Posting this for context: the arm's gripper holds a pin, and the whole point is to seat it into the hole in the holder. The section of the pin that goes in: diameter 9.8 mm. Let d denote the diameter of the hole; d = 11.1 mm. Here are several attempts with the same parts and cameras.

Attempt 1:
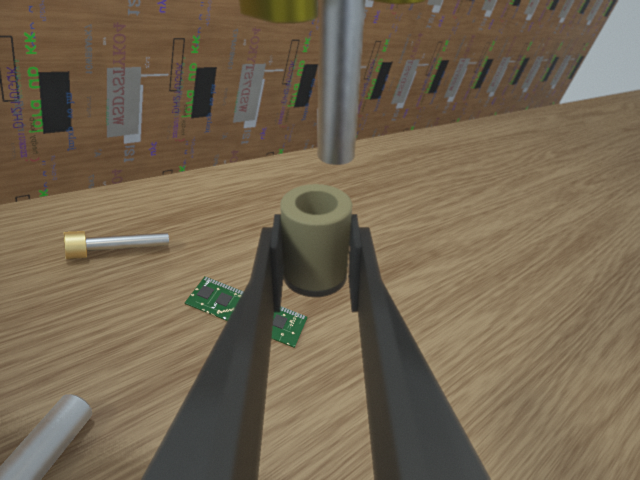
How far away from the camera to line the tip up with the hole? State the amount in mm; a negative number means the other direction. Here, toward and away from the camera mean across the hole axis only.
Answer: -9.6
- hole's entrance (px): [316, 202]
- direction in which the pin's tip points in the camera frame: [-0.01, 0.76, 0.65]

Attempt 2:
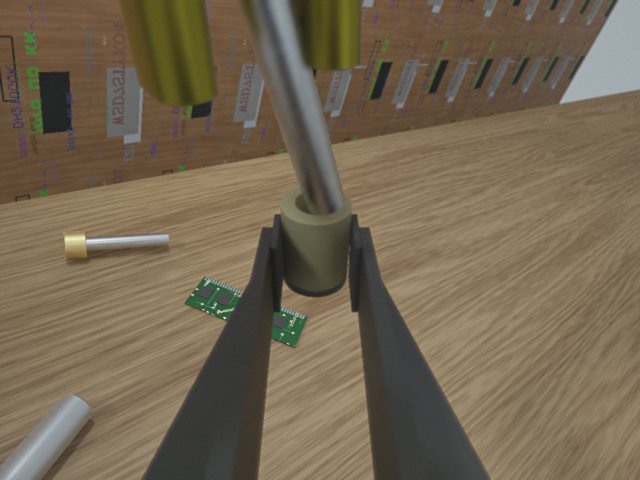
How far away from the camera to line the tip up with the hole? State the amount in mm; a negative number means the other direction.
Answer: 3.3
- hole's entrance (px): [316, 202]
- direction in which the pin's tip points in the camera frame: [0.22, 0.67, 0.71]

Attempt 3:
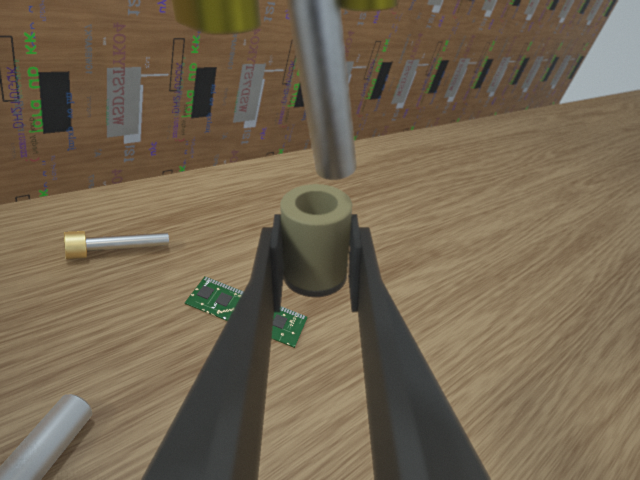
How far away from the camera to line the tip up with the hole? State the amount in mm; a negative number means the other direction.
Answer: 1.9
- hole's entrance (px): [316, 202]
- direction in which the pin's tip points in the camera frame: [0.14, 0.71, 0.69]

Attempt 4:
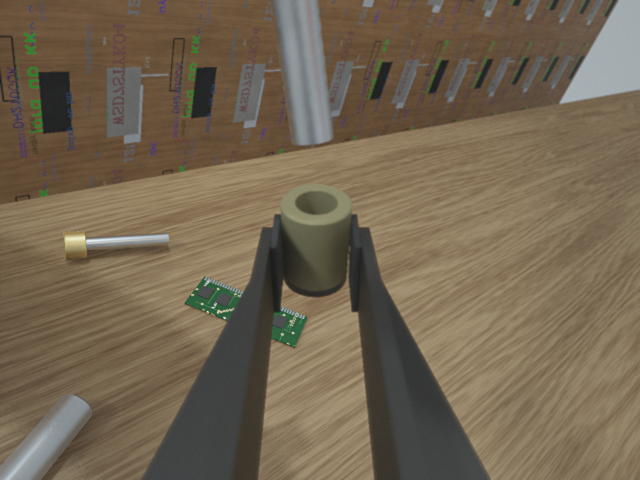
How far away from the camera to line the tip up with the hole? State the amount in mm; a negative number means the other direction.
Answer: 0.8
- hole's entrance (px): [316, 202]
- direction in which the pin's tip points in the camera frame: [0.13, 0.91, 0.39]

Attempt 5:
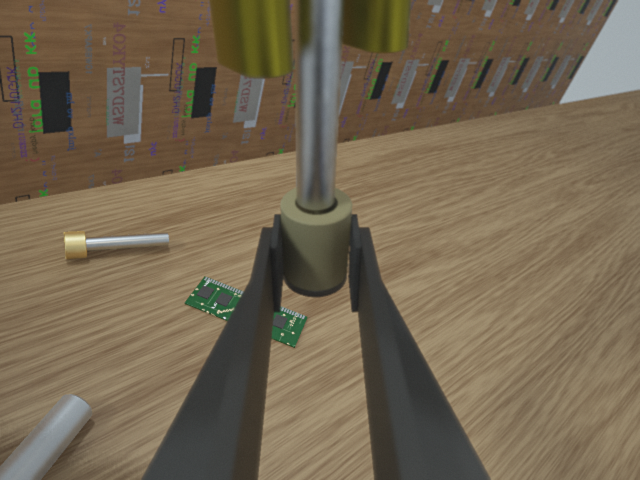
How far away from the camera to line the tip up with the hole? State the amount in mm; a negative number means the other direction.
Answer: -0.4
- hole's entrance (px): [316, 202]
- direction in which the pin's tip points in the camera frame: [-0.02, 0.78, 0.62]
